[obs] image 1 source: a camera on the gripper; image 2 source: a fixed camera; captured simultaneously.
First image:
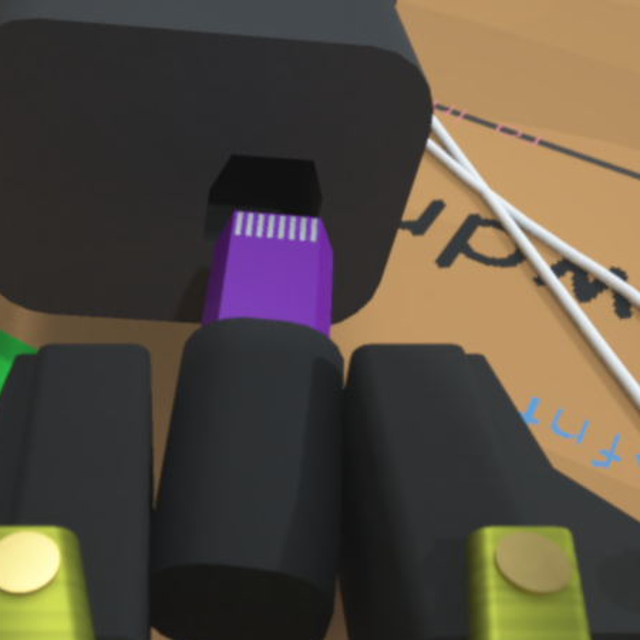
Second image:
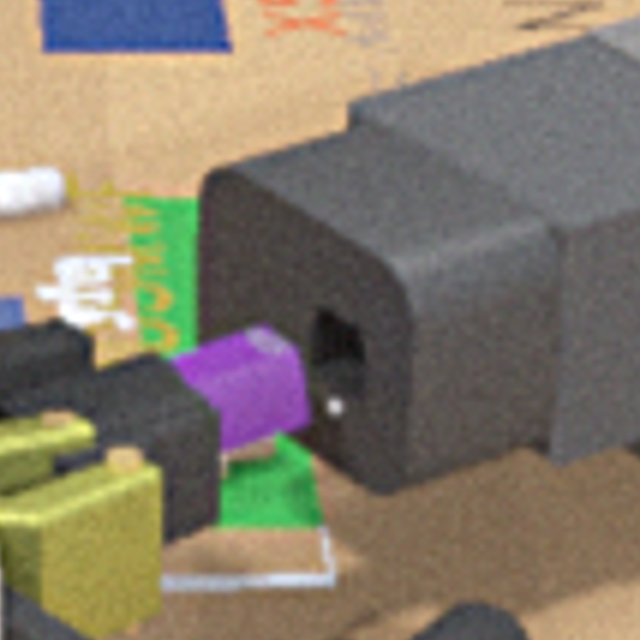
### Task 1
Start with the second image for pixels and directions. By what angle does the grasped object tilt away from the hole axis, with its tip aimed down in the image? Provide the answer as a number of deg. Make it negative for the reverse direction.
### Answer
0
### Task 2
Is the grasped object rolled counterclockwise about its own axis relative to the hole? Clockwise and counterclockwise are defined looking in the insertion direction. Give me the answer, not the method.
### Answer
yes
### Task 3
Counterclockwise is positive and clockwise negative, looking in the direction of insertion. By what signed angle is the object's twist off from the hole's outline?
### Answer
+5°
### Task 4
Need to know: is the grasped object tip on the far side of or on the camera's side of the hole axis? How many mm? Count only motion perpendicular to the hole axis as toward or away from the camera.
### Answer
0.1 mm to the camera's side
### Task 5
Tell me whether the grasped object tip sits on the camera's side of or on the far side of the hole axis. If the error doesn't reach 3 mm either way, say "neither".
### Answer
neither
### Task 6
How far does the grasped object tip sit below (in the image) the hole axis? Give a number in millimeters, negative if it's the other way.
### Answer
0.2
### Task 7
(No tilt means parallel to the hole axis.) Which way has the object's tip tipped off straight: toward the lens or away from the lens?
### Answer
Toward the lens, by 9°.
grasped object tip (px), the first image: [272, 254]
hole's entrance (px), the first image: [264, 202]
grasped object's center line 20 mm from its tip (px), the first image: [258, 395]
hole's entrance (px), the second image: [338, 352]
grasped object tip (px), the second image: [283, 371]
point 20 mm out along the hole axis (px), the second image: [224, 389]
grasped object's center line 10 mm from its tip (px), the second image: [221, 392]
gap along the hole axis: 9.8 mm
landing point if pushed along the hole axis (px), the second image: [339, 353]
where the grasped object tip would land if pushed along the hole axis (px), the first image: [266, 203]
